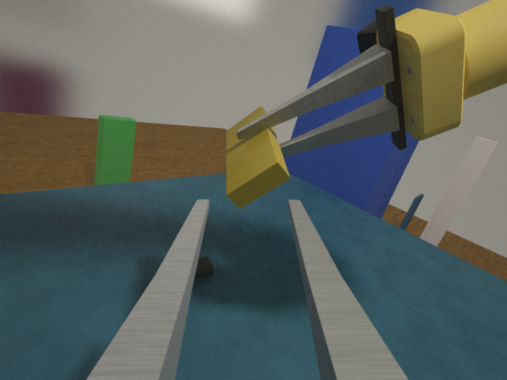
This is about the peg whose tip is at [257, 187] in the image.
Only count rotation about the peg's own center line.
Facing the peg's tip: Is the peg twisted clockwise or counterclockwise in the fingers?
counterclockwise
